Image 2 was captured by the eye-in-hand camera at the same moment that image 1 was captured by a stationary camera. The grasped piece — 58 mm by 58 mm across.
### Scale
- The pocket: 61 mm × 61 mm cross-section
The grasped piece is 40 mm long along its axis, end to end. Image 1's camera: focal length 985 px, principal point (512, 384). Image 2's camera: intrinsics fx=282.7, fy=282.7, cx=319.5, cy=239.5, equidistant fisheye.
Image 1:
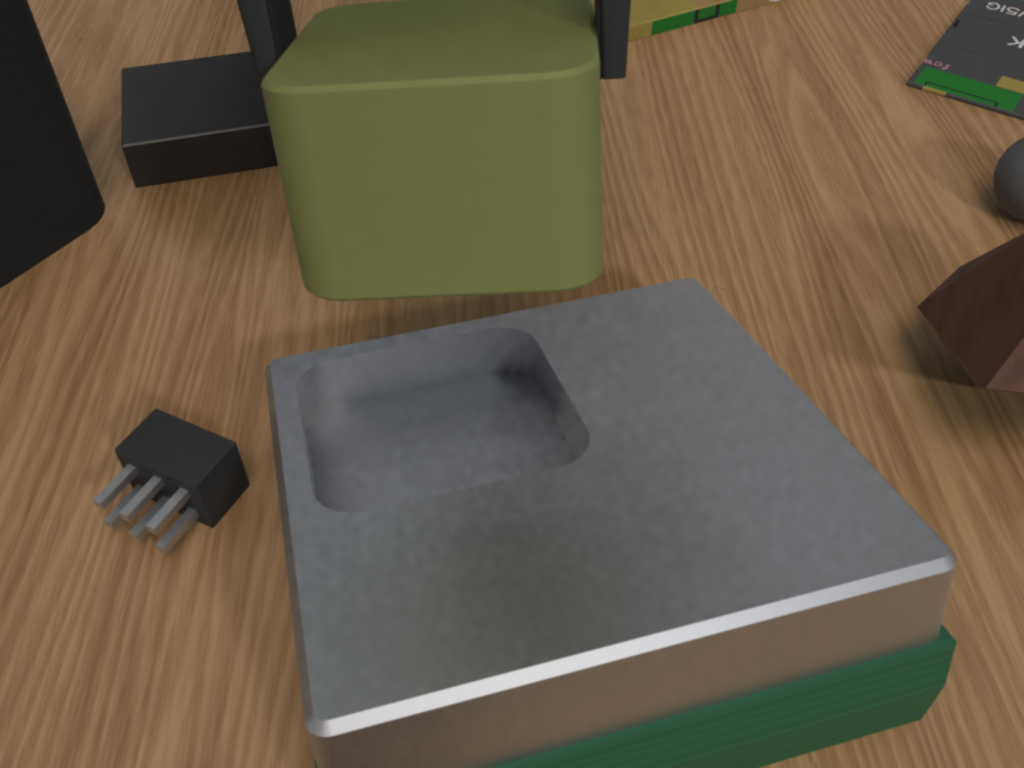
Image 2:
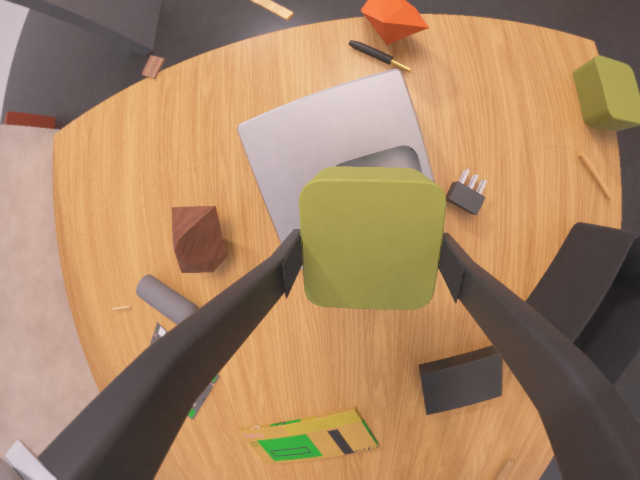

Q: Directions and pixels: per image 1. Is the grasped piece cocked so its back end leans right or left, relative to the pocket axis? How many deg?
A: 0°

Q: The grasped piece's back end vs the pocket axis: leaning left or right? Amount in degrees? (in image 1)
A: 0°

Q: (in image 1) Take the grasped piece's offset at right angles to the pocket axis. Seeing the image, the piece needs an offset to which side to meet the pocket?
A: The left

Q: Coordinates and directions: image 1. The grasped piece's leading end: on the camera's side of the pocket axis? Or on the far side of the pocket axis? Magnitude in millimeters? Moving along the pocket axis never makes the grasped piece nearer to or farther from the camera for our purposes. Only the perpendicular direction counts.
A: 1.7 mm to the far side

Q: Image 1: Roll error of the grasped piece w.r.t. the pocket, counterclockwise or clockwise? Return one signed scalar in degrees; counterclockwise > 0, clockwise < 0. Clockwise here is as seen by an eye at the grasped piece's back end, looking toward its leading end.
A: -17

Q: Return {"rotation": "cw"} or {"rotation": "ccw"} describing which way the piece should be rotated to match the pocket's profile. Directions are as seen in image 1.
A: {"rotation": "ccw"}
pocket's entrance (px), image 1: (435, 408)
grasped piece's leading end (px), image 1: (461, 230)
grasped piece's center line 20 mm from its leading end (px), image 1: (451, 138)
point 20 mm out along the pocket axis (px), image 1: (424, 335)
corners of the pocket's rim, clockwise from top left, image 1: (292, 367), (525, 321), (603, 457), (317, 522)
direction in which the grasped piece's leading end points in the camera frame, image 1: [0.07, 0.83, 0.56]
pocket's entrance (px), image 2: (383, 197)
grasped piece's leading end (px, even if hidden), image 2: (369, 220)
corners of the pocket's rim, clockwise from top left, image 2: (326, 167), (414, 141), (435, 226), (353, 248)
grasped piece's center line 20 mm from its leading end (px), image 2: (370, 233)
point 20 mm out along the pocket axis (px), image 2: (385, 204)
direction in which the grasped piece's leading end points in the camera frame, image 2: [0.14, -0.37, 0.92]
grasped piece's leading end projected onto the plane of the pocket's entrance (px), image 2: (368, 201)
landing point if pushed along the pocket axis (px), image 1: (479, 398)

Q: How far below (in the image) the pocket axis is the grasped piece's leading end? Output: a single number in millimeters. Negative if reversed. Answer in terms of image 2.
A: 3.6

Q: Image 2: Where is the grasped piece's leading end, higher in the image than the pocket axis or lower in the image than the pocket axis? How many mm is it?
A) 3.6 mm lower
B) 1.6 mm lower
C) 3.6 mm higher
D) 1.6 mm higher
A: A
